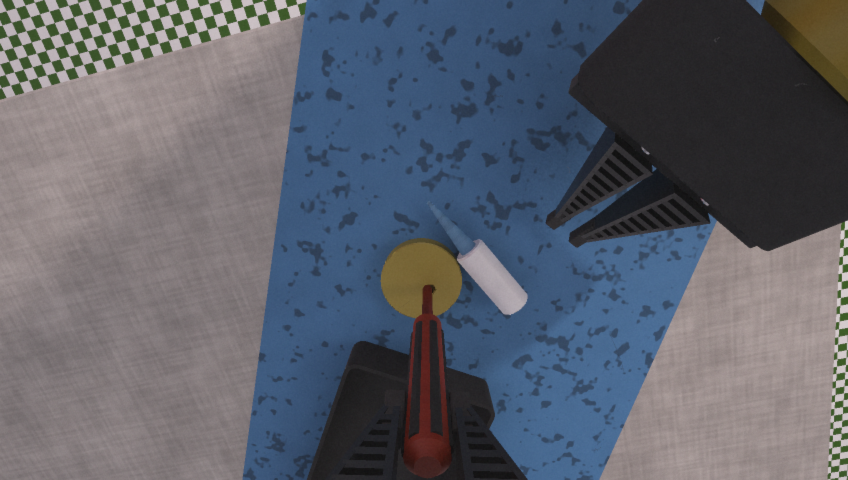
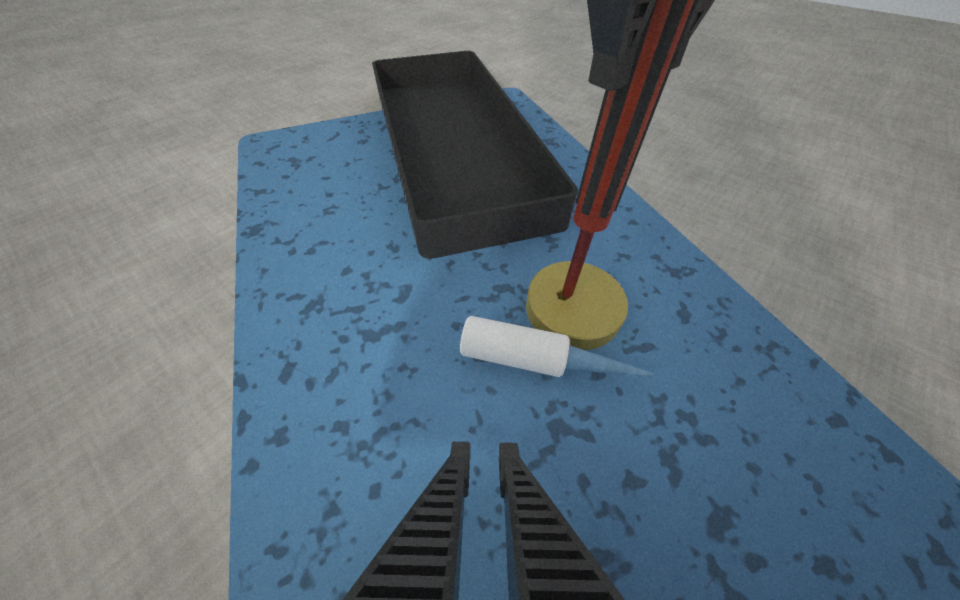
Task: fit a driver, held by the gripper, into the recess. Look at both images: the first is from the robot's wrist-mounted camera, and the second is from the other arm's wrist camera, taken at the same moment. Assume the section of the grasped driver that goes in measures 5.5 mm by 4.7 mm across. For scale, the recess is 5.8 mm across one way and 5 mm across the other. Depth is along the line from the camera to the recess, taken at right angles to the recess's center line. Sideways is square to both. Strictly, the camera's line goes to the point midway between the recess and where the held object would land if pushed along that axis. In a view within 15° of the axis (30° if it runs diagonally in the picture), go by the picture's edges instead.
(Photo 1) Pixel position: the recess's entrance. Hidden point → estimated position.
(430, 289)
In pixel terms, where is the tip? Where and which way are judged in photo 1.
(427, 288)
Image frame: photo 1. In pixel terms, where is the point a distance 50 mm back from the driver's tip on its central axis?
(427, 330)
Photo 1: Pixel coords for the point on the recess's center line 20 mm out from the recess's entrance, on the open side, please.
(430, 304)
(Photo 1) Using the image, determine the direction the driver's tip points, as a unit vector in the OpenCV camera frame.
[0.01, -0.26, 0.97]
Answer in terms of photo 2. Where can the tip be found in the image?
(566, 294)
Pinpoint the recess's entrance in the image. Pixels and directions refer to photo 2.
(563, 295)
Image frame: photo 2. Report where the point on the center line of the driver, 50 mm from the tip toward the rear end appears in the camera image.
(593, 211)
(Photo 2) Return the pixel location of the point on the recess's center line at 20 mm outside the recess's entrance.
(571, 267)
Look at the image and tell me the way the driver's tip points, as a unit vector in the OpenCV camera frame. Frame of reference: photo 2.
[0.00, 0.60, 0.80]
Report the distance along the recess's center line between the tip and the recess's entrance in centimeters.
0.0 cm
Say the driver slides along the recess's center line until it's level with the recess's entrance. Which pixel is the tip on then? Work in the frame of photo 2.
(566, 294)
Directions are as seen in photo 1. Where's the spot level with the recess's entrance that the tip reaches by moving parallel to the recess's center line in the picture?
(427, 288)
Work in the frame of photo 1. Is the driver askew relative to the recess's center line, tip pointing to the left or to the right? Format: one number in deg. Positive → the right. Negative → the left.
0
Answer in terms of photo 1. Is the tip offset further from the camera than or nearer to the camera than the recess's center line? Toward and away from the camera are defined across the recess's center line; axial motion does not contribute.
Nearer
